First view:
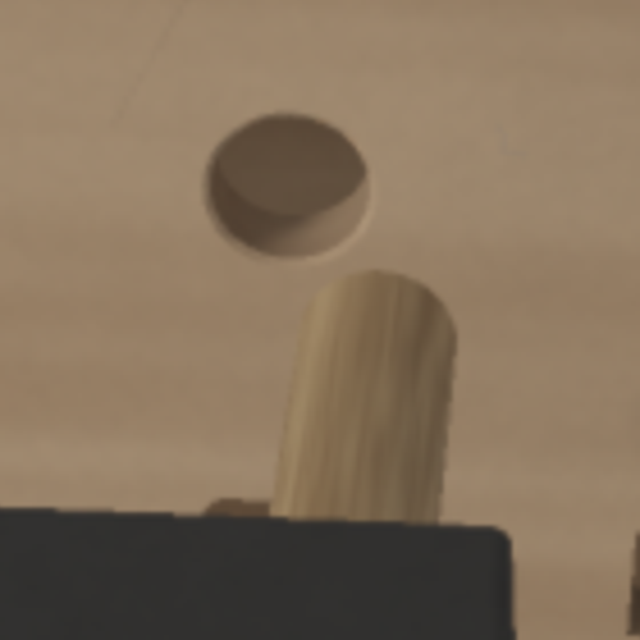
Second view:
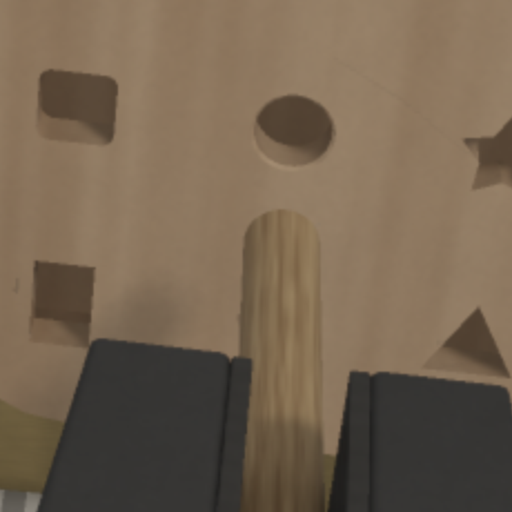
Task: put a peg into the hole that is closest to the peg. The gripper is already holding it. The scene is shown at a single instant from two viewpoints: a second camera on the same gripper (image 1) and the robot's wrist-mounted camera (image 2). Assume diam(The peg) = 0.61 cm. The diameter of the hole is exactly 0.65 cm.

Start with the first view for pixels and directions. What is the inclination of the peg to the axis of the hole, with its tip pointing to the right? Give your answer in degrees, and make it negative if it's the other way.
2
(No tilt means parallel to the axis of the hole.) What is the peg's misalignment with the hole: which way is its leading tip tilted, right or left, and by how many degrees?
Right, 2 degrees
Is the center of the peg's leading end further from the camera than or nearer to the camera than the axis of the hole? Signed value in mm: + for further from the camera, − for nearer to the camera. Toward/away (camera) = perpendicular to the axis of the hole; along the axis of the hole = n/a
0.0
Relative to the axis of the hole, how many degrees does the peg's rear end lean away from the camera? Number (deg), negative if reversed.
-1
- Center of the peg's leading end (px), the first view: [377, 341]
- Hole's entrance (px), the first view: [289, 190]
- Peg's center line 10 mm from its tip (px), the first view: [360, 471]
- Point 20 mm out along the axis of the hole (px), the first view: [264, 443]
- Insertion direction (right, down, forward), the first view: [0.05, -0.55, 0.84]
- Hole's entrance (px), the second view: [292, 133]
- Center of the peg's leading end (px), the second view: [281, 243]
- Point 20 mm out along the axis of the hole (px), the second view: [287, 254]
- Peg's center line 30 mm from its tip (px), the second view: [279, 450]
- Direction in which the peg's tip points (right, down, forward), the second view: [-0.01, -0.52, 0.86]
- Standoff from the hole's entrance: 11.6 mm
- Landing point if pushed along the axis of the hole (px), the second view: [285, 174]
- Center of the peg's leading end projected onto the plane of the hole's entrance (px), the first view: [386, 199]
